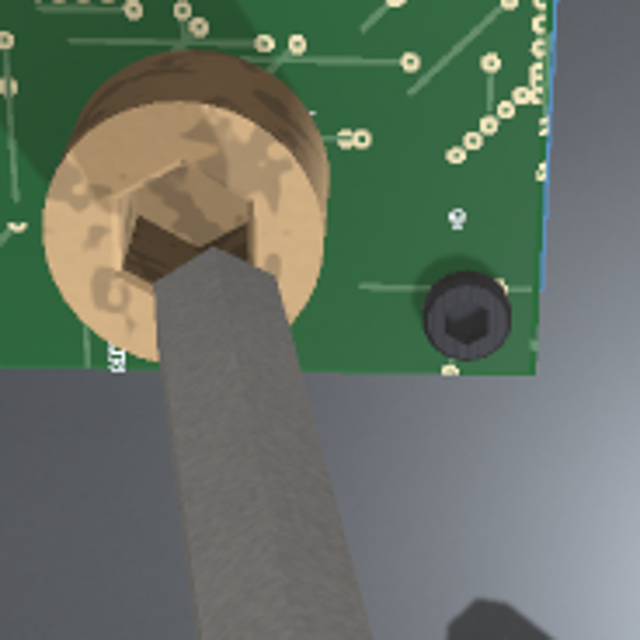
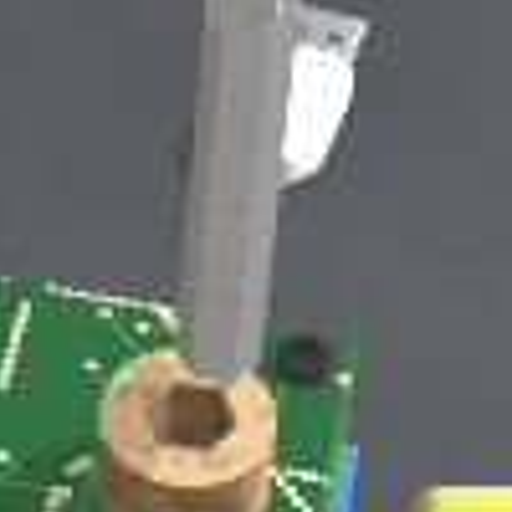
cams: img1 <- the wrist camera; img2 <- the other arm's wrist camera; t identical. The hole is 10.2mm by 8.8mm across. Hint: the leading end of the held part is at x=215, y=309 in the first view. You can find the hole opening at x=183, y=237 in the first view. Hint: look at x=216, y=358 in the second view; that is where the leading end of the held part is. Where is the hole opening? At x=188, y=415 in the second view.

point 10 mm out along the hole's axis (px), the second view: x=192, y=357
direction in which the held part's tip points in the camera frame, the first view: [-0.15, -0.46, 0.87]
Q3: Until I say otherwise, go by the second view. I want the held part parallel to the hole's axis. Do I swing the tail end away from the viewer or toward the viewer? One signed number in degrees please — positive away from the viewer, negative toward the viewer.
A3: -8.6
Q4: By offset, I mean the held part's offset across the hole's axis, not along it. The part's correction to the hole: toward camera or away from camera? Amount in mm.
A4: Toward camera, 2.4 mm.
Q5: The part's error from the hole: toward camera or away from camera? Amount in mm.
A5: Away from camera, 2.4 mm.
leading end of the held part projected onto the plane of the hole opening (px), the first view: x=223, y=268
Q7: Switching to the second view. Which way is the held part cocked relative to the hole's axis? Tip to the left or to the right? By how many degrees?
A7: left, 0.8°
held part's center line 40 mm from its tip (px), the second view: x=247, y=59
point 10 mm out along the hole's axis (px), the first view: x=169, y=293
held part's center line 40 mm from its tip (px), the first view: x=275, y=612
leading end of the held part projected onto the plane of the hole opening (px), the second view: x=213, y=400
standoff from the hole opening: 7.2 mm
